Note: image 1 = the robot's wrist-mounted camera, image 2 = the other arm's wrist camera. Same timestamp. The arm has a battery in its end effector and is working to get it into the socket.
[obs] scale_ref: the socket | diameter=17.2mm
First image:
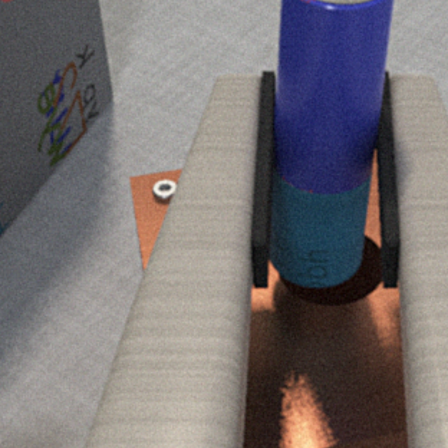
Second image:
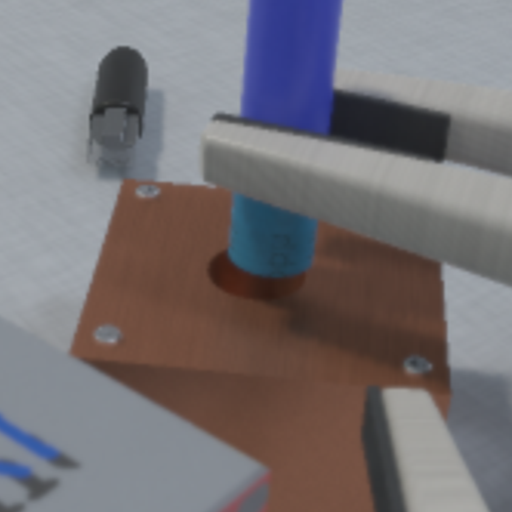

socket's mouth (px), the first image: (331, 264)
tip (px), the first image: (314, 254)
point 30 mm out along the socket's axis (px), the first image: (332, 116)
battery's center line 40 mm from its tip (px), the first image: (333, 40)
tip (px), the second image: (270, 257)
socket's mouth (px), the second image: (256, 271)
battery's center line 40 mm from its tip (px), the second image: (292, 33)
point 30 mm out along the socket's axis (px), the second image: (268, 117)
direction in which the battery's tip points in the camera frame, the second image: [-0.04, 0.79, 0.62]
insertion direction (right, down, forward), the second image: [-0.02, 0.75, 0.67]
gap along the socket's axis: 5 mm
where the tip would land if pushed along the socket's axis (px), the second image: (268, 283)
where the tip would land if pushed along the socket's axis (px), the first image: (314, 278)
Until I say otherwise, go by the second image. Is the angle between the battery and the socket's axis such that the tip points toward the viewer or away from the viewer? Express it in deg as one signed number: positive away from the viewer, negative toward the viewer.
-4
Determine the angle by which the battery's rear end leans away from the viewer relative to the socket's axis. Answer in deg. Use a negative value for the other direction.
4
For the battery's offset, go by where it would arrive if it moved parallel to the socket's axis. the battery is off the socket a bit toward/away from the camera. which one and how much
toward, 3 mm
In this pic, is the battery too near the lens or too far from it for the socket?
Too near
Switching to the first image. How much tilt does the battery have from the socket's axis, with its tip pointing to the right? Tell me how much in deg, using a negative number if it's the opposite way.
-4
